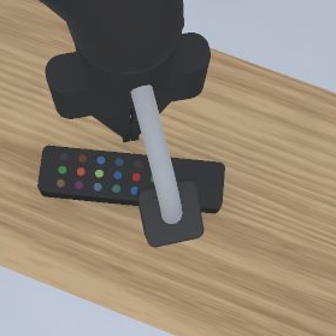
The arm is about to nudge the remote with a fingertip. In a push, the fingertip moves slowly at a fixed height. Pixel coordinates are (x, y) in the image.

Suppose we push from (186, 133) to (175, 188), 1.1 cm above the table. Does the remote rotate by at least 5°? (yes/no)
yes
